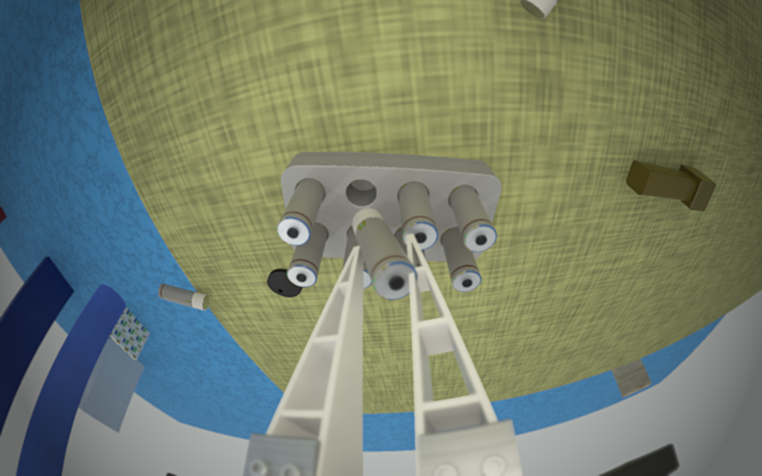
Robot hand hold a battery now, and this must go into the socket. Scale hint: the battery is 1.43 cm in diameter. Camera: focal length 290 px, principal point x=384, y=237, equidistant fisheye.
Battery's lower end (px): x=367, y=222
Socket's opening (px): x=361, y=193
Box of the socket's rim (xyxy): [346, 180, 376, 207]
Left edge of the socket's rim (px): x=345, y=192
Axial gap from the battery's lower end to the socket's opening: 13 mm
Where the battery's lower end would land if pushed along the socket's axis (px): x=368, y=207
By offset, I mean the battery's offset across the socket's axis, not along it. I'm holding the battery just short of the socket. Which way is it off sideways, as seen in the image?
Right.
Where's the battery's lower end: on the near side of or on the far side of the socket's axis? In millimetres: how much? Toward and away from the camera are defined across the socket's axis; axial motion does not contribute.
7 mm to the far side
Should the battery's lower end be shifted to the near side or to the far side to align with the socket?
Near side
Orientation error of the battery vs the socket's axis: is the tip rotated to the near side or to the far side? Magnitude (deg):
14 deg to the far side
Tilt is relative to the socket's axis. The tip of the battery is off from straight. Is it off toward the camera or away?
away
